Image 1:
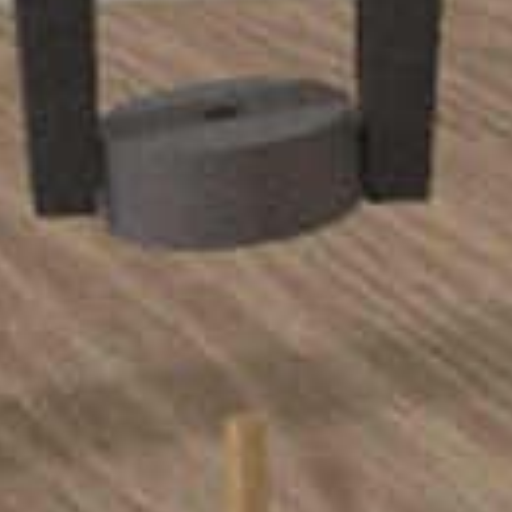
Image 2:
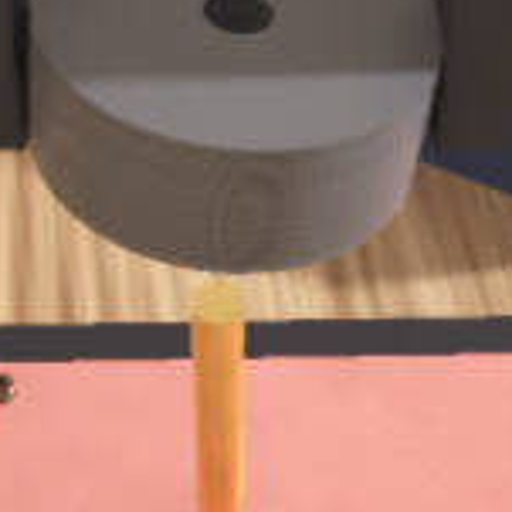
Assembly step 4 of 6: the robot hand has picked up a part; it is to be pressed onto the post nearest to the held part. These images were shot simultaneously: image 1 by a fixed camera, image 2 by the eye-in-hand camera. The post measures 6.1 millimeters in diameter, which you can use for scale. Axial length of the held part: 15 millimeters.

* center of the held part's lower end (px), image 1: [234, 211]
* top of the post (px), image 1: [247, 418]
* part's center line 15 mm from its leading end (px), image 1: [223, 114]
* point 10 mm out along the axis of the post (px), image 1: [245, 352]
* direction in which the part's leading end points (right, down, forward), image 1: [0.09, 0.95, 0.30]
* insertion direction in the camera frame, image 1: [0.01, 0.98, 0.18]
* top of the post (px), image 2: [217, 302]
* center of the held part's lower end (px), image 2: [223, 135]
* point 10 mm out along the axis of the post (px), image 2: [216, 248]
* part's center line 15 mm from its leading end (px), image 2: [238, 13]
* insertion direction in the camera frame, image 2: [0.00, 0.66, 0.75]
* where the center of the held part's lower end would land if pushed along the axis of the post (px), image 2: [224, 317]
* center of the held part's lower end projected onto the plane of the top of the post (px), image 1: [240, 416]

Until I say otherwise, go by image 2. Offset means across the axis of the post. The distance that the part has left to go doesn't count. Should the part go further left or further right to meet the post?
left

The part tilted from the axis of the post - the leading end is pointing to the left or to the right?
left

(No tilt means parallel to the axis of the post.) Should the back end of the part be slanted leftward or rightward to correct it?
It should be slanted leftward.

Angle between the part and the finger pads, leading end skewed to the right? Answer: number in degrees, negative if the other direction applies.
-6

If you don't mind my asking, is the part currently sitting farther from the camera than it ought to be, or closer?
closer

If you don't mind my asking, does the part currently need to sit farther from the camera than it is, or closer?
farther

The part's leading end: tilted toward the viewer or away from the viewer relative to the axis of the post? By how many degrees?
toward, 6 degrees

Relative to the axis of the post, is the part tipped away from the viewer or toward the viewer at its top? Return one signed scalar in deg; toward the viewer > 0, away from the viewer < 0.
-6

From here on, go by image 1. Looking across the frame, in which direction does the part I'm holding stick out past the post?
To the left.

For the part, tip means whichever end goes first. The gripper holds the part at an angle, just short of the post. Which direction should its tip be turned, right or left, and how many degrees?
Left, 5 degrees

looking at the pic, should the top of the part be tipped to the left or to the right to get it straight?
right
